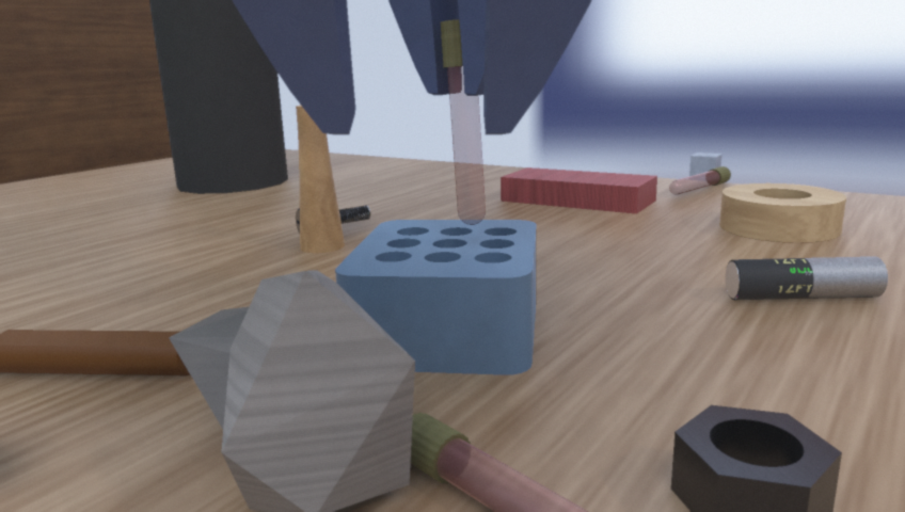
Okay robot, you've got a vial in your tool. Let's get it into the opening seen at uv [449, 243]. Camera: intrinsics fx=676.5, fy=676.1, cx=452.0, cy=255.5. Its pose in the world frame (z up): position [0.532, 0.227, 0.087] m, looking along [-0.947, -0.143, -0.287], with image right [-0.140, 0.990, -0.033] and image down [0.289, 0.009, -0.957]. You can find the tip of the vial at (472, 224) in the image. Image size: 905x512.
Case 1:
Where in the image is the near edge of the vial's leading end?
(472, 225)

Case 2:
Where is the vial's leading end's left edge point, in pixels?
(466, 224)

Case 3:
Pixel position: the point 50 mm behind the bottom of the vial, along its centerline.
(461, 57)

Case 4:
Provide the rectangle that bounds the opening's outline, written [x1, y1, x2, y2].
[432, 238, 467, 248]

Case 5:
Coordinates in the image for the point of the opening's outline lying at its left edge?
(432, 243)

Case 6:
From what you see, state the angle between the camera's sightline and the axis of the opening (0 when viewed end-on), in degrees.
74°

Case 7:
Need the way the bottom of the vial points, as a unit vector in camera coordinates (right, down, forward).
[0.07, 0.96, 0.25]

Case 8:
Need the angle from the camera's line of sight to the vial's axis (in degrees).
78°

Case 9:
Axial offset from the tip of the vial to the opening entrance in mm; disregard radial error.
7 mm

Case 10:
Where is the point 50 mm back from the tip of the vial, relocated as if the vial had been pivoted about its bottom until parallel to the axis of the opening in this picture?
(468, 57)

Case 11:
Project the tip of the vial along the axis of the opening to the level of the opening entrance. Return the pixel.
(473, 246)

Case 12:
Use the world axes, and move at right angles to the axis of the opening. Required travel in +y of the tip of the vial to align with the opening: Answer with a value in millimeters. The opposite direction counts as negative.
-8

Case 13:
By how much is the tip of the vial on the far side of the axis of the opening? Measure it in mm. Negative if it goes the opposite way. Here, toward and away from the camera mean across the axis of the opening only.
-4

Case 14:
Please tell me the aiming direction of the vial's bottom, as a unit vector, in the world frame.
[0.03, 0.04, -1.00]

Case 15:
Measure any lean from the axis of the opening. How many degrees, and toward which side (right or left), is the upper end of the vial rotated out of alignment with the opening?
2° to the left

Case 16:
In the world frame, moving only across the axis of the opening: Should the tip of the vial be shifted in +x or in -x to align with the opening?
-x

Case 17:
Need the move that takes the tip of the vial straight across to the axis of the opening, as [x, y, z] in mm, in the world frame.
[-3.1, -7.8, 0.0]
